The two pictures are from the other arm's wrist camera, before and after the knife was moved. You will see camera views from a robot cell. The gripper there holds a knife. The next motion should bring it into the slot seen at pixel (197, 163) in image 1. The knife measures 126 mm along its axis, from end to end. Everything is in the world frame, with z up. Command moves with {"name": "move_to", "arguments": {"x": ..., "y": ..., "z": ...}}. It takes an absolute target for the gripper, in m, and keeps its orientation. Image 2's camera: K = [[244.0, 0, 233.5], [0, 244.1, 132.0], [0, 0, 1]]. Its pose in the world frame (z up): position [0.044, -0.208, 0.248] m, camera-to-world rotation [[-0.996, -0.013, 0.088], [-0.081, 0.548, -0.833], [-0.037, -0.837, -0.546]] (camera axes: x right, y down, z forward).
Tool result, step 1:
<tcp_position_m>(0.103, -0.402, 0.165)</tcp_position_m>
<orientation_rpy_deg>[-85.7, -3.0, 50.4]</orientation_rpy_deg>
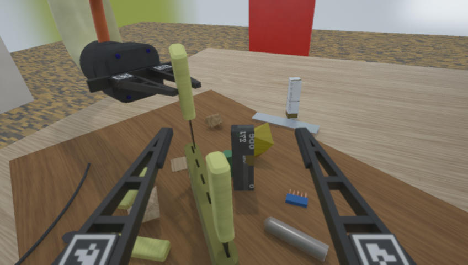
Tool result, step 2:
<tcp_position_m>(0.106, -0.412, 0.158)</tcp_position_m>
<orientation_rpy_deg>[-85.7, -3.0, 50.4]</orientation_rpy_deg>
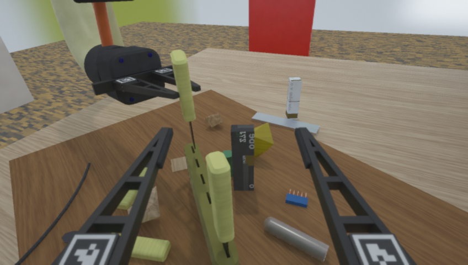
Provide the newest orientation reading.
[-85.7, -3.0, 50.4]
